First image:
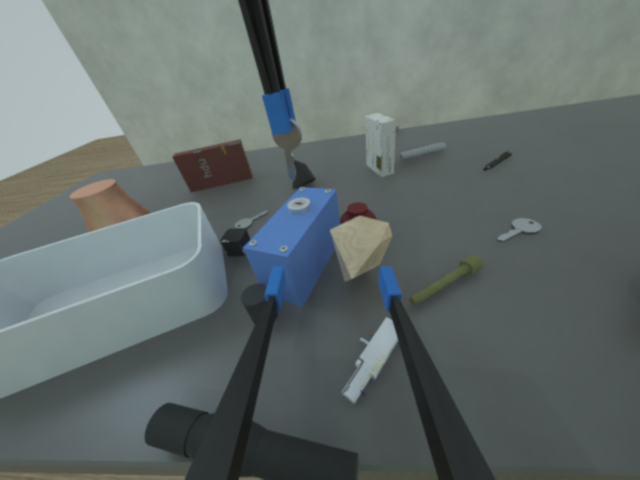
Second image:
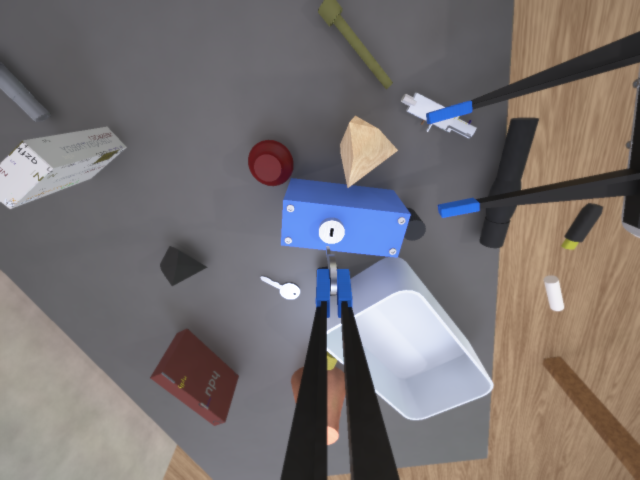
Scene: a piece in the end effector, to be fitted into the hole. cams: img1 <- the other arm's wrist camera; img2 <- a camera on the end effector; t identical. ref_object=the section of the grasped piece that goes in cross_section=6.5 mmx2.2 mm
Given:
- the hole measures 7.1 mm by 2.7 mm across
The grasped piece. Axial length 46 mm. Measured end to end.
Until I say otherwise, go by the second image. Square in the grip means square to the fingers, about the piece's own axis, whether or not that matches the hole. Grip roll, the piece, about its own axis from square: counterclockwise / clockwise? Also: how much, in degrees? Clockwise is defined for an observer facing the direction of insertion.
Hard to tell from this view: probably between 14 degrees clockwise and 15 degrees counterclockwise. A closer look or another angle would help.

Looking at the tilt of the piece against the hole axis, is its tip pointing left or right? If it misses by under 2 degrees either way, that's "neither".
Left

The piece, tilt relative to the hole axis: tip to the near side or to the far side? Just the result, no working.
Far side

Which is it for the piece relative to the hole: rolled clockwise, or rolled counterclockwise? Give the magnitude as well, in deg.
Can't tell exactly from this view: probably between 7 degrees clockwise and 22 degrees counterclockwise. I'd look again from closer, or from another side.
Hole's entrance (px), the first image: (298, 203)
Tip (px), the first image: (293, 180)
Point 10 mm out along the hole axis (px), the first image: (296, 192)
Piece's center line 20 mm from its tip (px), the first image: (289, 155)
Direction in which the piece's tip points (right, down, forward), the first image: [0.06, 0.72, 0.69]
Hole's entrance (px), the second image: (331, 232)
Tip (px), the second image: (327, 247)
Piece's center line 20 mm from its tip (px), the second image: (329, 261)
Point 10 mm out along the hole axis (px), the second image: (332, 239)
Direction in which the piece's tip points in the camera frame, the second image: [-0.05, -0.38, 0.92]
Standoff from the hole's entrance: 19.3 mm
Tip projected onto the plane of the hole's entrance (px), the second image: (327, 234)
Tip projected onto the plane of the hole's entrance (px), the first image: (298, 201)

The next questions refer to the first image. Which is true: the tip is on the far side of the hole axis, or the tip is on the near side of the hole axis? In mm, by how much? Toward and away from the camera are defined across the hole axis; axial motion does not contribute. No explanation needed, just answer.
3.5 mm to the far side

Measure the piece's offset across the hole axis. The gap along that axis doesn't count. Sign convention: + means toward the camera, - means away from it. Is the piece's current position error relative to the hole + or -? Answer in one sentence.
The error is -.
